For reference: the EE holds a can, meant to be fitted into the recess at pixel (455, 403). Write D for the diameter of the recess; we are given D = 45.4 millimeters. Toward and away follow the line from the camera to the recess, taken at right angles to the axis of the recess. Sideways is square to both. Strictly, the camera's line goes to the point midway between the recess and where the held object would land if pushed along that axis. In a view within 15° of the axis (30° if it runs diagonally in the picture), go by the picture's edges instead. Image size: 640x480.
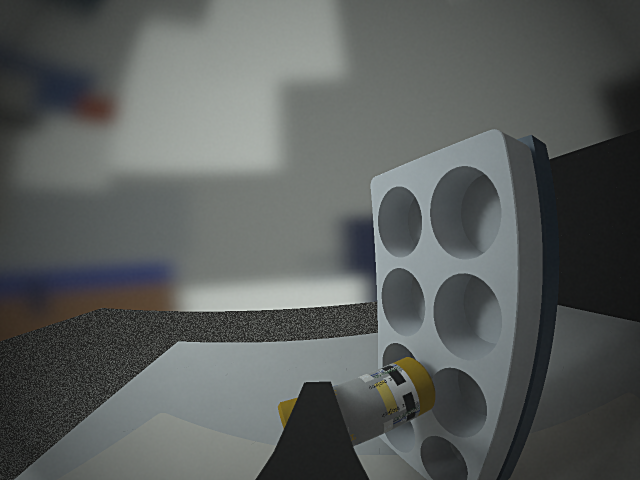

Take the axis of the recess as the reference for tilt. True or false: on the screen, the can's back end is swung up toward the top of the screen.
False
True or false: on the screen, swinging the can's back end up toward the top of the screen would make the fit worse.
False
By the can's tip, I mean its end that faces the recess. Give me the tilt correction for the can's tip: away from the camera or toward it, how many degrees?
Away from the camera, 11°
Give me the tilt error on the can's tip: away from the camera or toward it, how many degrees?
Toward the camera, 11°
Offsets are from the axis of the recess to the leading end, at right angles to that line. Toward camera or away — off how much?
17.9 mm away from the camera.
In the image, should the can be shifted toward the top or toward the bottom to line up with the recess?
Toward the bottom
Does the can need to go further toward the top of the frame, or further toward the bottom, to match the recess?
Further toward the bottom
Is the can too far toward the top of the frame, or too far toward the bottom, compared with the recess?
Too far toward the top
